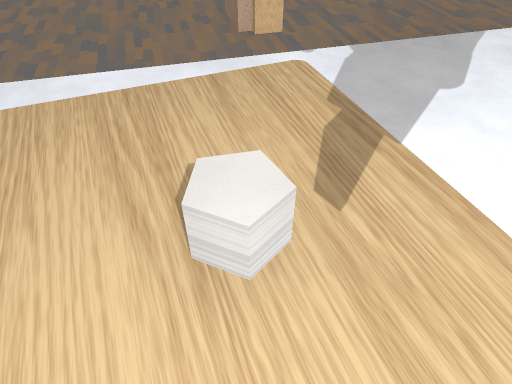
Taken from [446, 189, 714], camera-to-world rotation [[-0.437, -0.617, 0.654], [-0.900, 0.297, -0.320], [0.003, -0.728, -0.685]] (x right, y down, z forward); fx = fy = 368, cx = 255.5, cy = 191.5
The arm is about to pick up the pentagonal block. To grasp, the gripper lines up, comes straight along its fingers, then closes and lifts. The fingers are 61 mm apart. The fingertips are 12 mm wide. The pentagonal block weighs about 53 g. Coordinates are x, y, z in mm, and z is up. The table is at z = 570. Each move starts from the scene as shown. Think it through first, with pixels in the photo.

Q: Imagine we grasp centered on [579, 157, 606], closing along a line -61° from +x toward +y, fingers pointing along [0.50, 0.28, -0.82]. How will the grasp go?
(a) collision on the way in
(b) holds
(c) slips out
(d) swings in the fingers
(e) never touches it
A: Open fingertips: [141, 201] and [231, 133]
Their height above the table: 36 mm
Way in: clear.
The fingers overlap it by 5 mm from their tips.
They meet a corner or a slope.
That's too steep for friction to hold.
Answer: c

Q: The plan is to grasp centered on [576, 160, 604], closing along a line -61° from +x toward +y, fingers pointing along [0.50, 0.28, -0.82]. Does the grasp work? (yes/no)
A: Open fingertips: [136, 210] and [228, 140]
Their height above the table: 34 mm
Way in: clear.
The fingers overlap it by 7 mm from their tips.
They meet a corner or a slope.
That's too steep for friction to hold.
Answer: no
